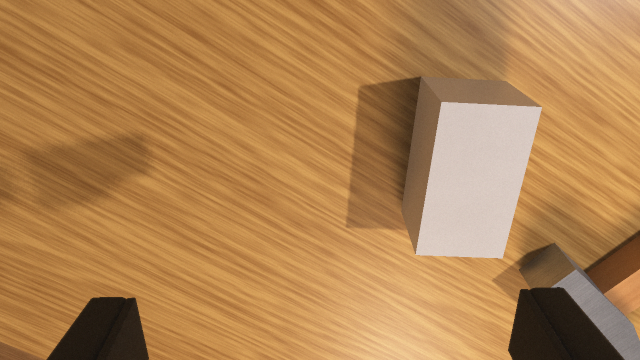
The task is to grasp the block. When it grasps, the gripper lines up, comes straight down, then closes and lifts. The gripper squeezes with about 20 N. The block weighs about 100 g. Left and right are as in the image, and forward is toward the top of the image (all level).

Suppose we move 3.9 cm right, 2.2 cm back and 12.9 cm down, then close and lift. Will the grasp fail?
Yes
